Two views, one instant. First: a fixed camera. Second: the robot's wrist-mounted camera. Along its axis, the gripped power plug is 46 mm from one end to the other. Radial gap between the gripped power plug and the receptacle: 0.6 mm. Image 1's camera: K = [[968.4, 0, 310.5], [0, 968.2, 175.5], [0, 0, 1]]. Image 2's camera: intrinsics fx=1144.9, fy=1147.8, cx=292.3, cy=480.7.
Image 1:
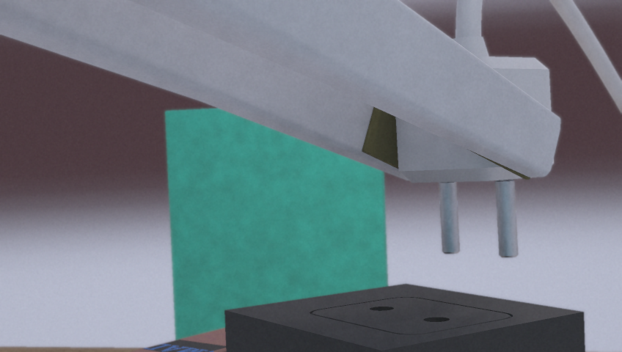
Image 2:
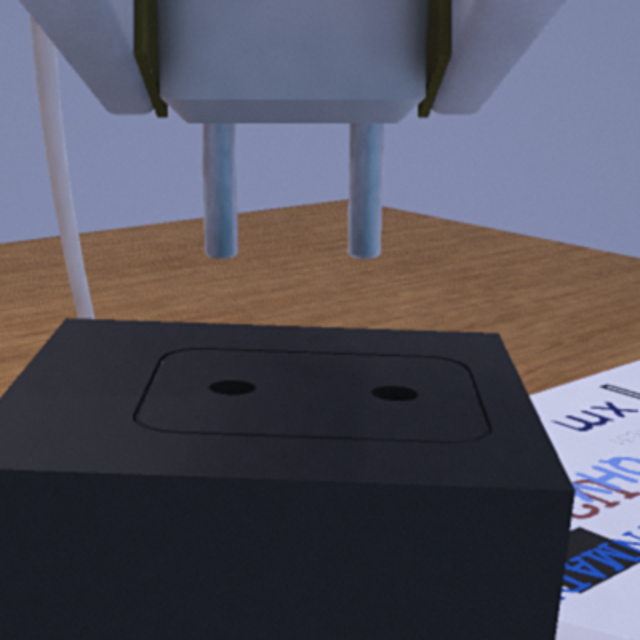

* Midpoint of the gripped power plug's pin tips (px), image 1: (479, 255)
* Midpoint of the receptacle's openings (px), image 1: (408, 313)
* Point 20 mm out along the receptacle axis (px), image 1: (404, 223)
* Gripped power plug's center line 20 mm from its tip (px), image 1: (474, 171)
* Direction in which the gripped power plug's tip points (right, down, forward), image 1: [0.05, 1.00, 0.01]
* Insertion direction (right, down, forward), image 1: [0.04, 1.00, 0.04]
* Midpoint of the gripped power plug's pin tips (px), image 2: (292, 256)
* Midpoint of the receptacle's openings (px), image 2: (313, 390)
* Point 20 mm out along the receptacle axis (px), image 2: (319, 217)
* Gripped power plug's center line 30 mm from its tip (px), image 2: (292, 13)
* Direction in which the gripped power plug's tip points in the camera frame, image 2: [0.00, 0.92, 0.39]
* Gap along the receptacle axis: 10.3 mm
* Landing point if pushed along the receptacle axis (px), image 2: (290, 331)
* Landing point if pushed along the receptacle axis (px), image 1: (480, 298)

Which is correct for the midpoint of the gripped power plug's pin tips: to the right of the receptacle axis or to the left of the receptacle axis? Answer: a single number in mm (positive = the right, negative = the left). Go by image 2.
-3.1

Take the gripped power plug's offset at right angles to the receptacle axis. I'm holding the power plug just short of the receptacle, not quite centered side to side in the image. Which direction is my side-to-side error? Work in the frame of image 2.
Leftward.

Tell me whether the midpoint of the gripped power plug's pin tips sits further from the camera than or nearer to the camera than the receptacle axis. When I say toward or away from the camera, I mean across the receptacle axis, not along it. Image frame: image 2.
Further

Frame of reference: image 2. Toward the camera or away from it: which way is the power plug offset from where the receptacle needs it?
Away

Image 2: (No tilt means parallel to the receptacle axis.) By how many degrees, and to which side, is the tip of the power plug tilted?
2° to the right

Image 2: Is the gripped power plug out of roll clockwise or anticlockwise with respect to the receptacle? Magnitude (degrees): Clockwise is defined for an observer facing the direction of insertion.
Anticlockwise, 2°

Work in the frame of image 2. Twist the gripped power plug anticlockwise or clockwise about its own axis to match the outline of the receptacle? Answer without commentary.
Clockwise
